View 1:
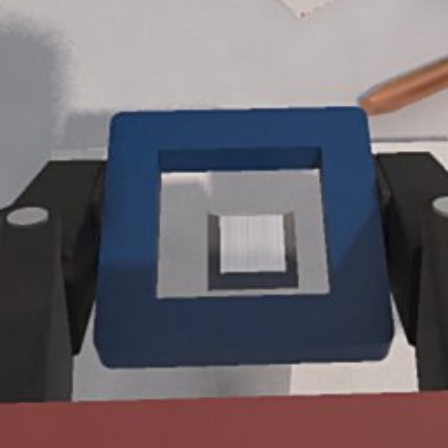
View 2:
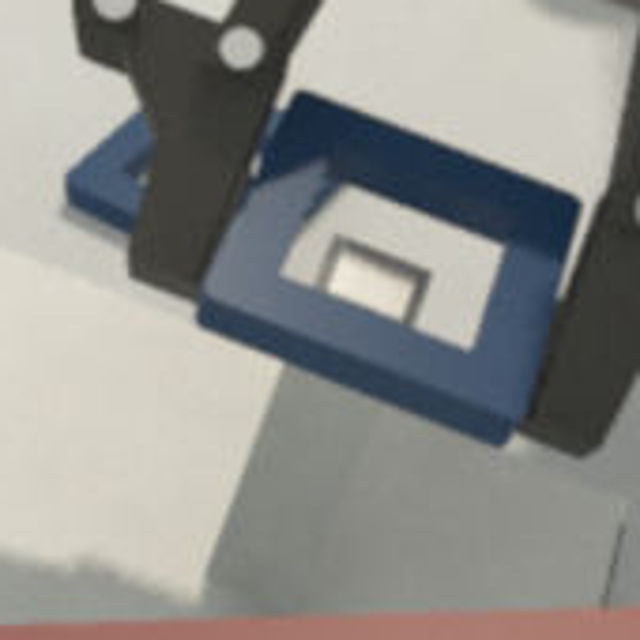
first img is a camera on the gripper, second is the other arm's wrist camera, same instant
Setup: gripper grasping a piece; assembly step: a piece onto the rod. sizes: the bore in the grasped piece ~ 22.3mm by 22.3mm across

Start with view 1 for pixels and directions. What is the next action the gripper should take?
It's lined up and straight, so guide it straight on.
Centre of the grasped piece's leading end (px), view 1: (242, 239)
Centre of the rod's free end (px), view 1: (252, 243)
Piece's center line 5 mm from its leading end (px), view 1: (241, 219)
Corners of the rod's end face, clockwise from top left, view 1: (220, 216), (282, 215), (285, 270), (220, 272)
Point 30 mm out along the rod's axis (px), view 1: (251, 102)
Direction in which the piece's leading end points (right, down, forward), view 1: [0.00, 0.56, 0.83]
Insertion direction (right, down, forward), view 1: [0.00, 0.56, 0.83]
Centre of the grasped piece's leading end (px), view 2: (388, 275)
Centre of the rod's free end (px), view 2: (374, 277)
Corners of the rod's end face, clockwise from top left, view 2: (348, 237), (420, 266), (401, 318), (328, 289)
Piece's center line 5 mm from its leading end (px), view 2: (400, 246)
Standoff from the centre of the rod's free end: 1.1 mm
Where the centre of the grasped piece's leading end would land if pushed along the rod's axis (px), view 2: (386, 282)
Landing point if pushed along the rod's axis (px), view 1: (242, 243)
